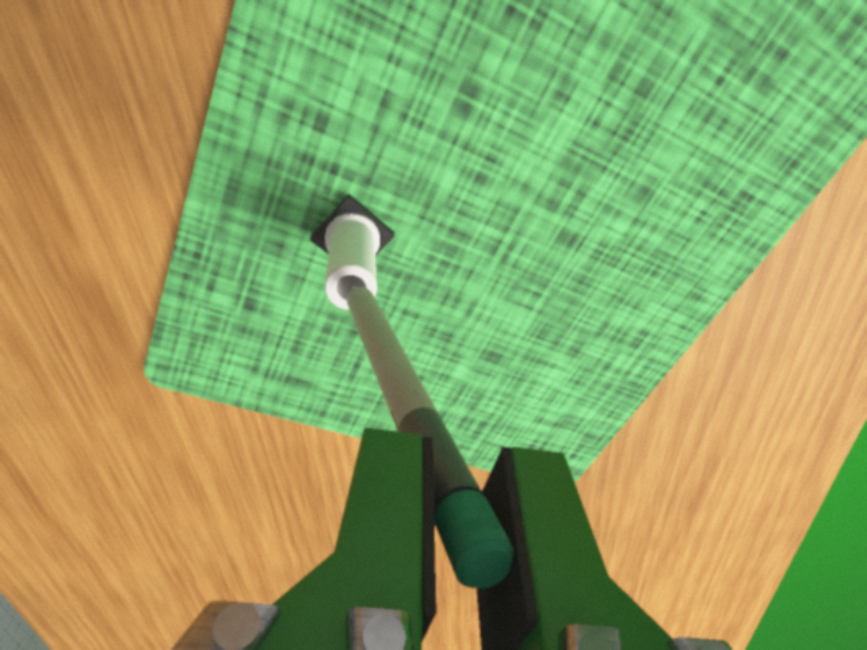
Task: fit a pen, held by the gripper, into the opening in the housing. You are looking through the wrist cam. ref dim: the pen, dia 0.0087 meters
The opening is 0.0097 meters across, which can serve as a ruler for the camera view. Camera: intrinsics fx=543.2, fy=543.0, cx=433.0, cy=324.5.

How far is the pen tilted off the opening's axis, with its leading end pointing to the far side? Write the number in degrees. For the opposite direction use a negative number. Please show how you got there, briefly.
Leading end at [354, 287]
50 mm back along its center line: [384, 351]
If it were straight, that would be at [352, 384]
The difference has a component of 29.8 px to the near side
At about 3.22 px/mm, that's 29.8 / 3.22 = 9.3 mm
Its tail end leans asin(9.3 / 50) = 11° that way, so its leading end points to the far side
=> 11
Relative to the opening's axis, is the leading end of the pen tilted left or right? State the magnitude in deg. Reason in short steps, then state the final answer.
Leading end at [354, 287]
50 mm back along its center line: [384, 351]
If it were straight, that would be at [352, 384]
The difference has a component of 31.2 px right
At about 4.07 px/mm, that's 31.2 / 4.07 = 7.7 mm
Its tail end leans asin(7.7 / 50) = 9° that way, so its leading end points left
=> left, 9 deg
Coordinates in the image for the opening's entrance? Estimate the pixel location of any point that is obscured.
[350, 288]
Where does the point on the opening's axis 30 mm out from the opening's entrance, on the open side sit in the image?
[349, 340]
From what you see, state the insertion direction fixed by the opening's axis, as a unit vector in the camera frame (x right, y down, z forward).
[-0.11, -0.54, 0.83]
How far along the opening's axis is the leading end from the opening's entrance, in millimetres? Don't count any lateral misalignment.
0.3 mm
